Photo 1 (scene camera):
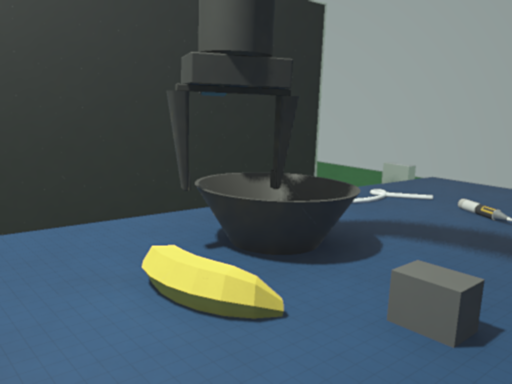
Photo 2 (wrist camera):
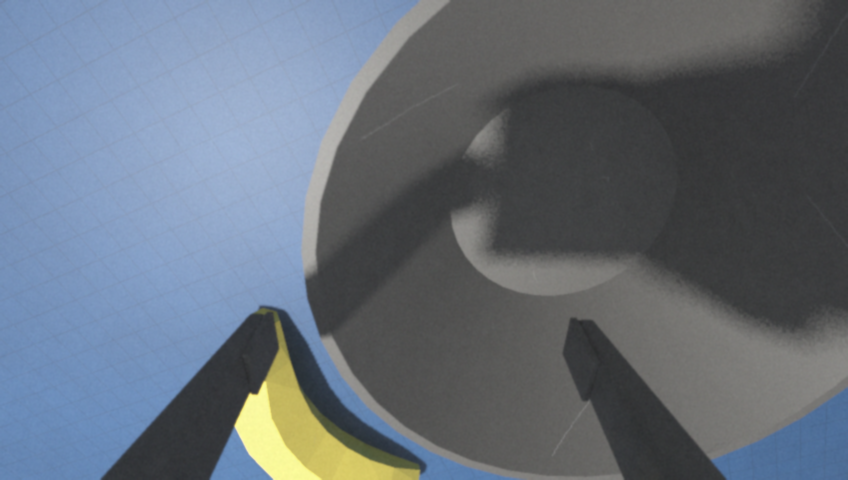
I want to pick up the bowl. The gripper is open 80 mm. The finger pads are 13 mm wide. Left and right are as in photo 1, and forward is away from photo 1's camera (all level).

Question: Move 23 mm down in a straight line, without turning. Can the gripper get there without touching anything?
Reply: Yes.
